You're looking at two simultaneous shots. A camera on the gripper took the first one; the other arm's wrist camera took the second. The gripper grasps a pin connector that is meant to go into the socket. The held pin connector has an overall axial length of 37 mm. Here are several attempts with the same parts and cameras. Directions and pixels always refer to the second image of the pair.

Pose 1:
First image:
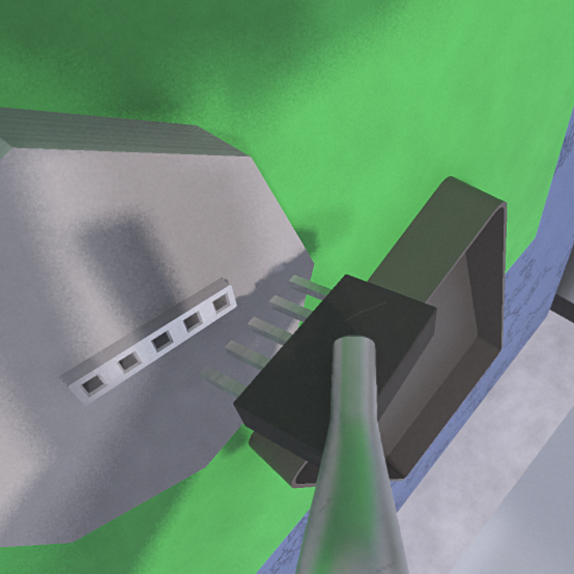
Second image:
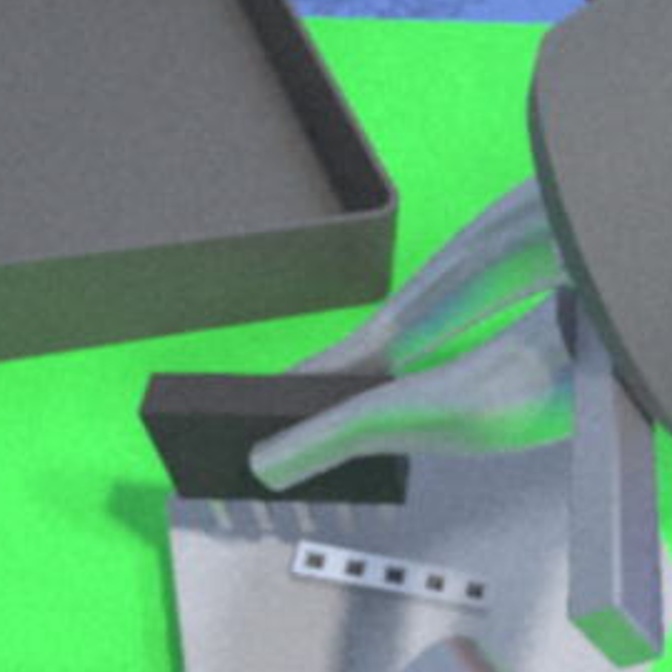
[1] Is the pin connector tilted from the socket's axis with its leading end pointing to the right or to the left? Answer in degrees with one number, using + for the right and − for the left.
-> 11
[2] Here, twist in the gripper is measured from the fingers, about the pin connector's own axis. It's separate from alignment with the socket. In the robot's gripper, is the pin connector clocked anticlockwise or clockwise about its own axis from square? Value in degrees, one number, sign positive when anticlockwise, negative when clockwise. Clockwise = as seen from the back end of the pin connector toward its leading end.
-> 0
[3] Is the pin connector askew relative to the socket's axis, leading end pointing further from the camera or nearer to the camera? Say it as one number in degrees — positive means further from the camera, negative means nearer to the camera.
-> 3
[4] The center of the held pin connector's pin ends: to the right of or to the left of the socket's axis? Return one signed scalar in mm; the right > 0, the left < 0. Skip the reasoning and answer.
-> -17.1
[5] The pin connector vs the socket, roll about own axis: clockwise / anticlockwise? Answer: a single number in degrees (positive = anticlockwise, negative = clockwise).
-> 3

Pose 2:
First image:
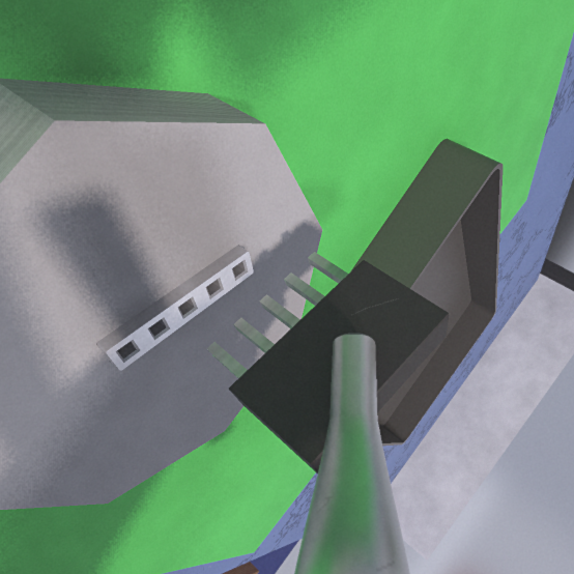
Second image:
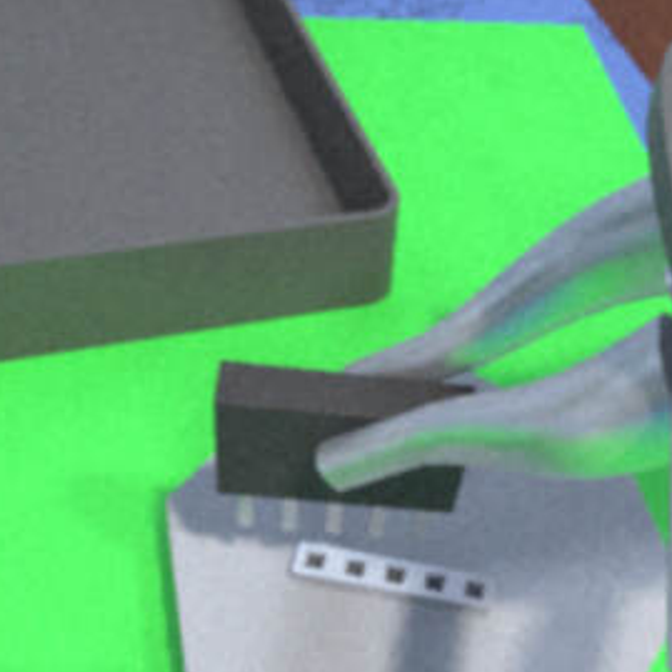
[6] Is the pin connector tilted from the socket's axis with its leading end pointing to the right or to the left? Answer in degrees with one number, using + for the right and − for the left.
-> -2
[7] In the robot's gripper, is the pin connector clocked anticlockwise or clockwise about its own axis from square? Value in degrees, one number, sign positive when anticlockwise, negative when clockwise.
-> 9
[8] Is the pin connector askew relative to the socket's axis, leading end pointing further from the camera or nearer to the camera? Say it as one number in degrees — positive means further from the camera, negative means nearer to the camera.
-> 2
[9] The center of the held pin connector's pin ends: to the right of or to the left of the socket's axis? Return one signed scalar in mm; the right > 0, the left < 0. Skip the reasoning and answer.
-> -12.6
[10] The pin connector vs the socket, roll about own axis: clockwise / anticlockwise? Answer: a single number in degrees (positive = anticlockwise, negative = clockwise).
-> 9

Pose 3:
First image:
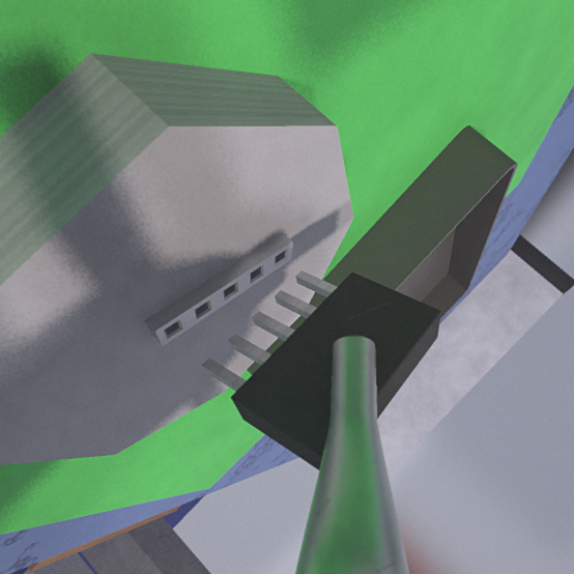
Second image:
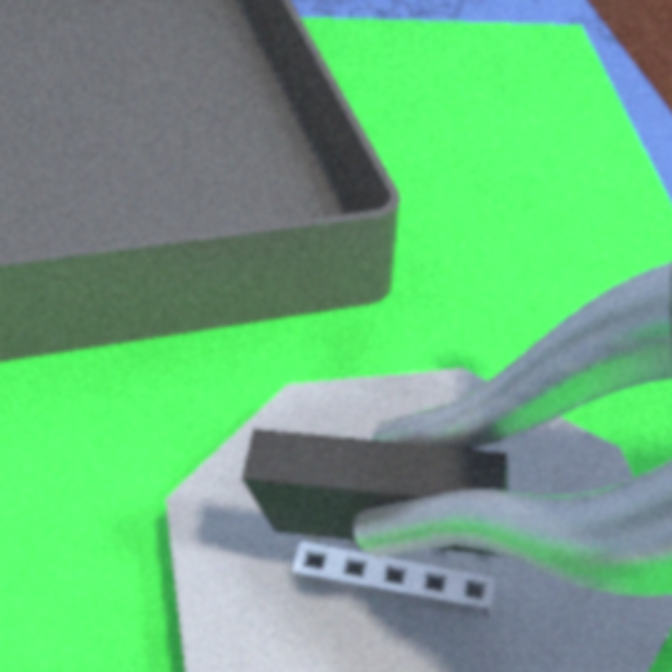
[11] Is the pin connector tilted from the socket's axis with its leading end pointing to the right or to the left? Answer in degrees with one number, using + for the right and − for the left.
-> 9
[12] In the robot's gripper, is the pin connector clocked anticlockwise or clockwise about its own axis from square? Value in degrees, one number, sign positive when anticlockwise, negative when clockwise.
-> 1
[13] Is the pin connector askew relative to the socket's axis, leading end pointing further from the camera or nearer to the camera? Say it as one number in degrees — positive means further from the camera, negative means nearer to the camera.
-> 18
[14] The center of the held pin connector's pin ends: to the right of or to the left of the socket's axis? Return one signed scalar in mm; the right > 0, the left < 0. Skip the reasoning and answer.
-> 0.2
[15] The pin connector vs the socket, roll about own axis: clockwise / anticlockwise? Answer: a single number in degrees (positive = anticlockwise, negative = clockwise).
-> 1

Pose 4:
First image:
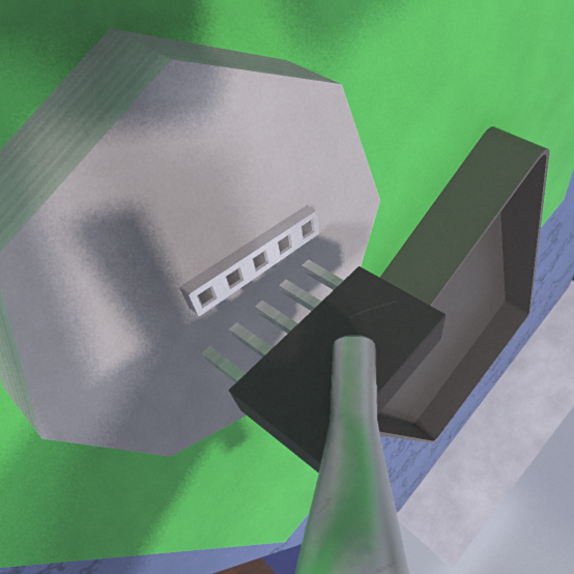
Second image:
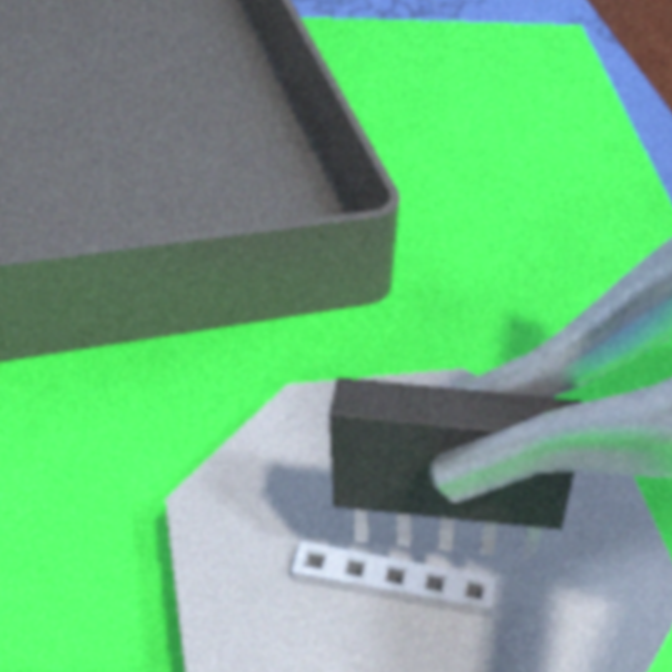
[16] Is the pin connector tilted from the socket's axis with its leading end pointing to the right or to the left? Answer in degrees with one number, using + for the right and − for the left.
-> 4
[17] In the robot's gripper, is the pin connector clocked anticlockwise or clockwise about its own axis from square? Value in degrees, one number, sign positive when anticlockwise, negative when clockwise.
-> 3
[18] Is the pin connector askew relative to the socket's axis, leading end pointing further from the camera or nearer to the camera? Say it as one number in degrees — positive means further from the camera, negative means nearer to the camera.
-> 0
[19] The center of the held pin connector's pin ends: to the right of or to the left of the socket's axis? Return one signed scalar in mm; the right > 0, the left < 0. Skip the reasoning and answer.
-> 8.8
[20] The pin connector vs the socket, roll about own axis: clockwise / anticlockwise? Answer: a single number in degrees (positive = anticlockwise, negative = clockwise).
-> 3
